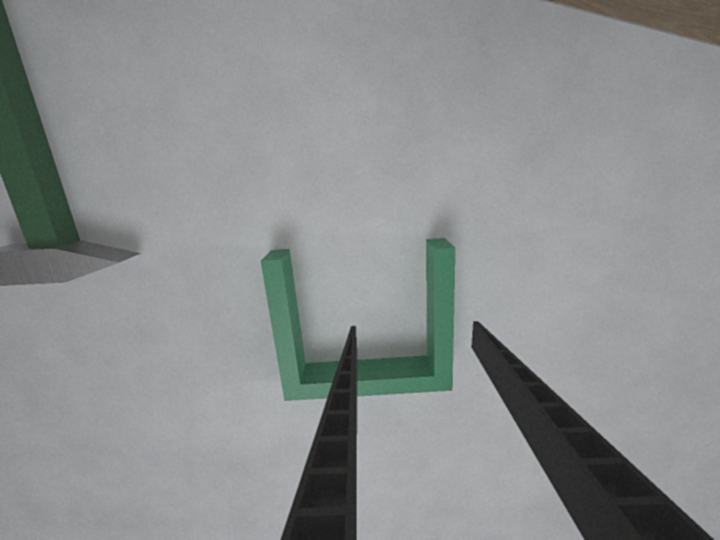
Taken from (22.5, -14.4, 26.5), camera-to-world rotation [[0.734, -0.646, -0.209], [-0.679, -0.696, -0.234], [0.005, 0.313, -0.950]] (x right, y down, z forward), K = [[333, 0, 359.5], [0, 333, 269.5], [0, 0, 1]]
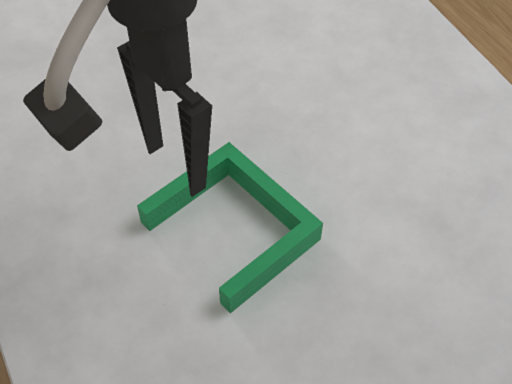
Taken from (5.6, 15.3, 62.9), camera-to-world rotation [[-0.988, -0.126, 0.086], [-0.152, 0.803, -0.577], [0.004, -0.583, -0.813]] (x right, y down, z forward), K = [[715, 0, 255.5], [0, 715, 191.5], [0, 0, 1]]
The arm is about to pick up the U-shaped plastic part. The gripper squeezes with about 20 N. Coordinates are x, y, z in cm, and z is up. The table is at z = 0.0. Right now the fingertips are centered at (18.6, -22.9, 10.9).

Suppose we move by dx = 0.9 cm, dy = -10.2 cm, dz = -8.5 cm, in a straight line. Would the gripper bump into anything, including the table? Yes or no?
Yes
